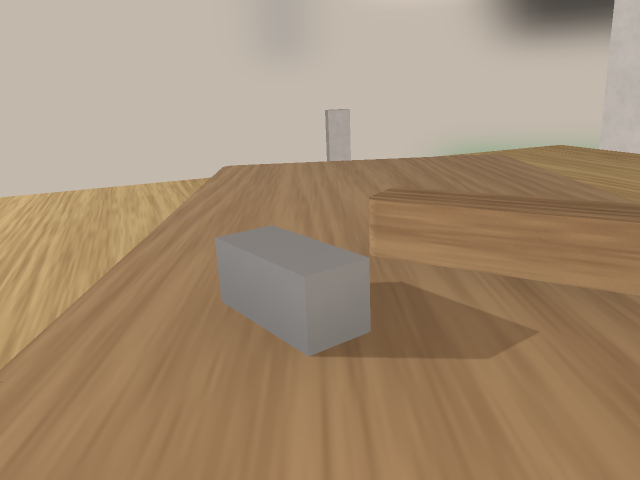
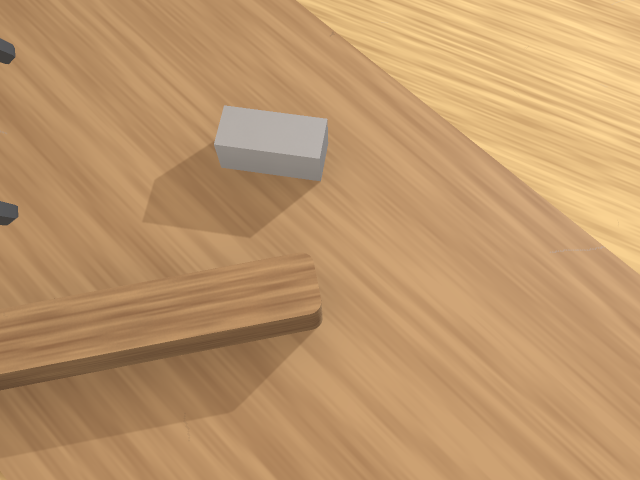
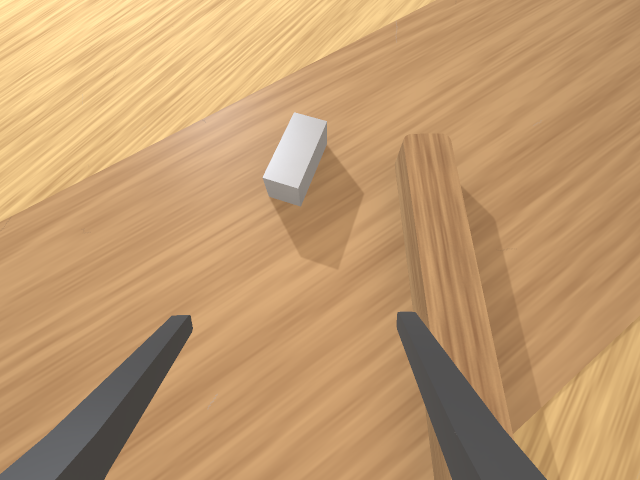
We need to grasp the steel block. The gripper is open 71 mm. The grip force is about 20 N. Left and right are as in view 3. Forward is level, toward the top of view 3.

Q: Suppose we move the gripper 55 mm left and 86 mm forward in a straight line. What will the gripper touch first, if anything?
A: Nothing
